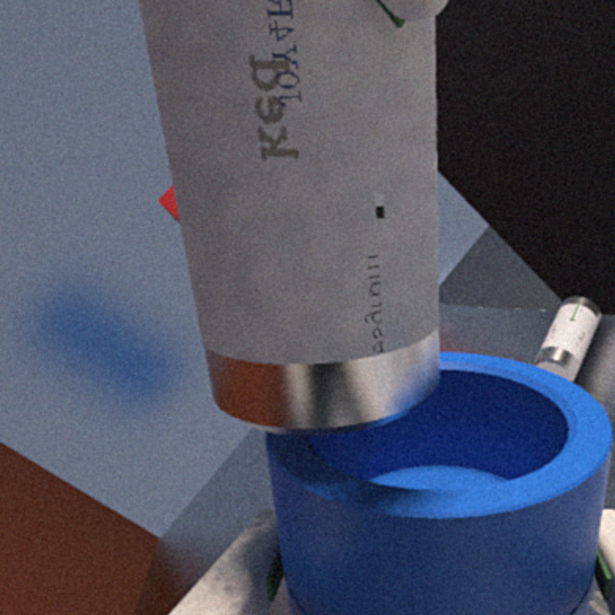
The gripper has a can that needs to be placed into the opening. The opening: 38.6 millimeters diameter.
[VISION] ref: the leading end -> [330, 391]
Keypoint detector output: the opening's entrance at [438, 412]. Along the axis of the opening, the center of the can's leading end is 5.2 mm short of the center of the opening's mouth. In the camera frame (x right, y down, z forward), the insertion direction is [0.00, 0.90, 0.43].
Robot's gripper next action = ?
Shift the can 15.5 mm right. Then push it straight in.
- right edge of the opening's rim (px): [563, 406]
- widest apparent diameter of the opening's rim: 261 px
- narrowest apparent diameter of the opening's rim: 120 px
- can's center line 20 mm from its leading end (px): [316, 246]
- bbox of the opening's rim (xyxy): [308, 364, 569, 483]
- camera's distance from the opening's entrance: 8.8 cm
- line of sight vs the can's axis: 67.1°
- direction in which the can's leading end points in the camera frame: [0.01, 0.91, 0.40]
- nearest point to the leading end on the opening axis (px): [438, 380]
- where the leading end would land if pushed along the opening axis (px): [333, 424]
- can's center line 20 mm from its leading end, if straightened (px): [318, 247]
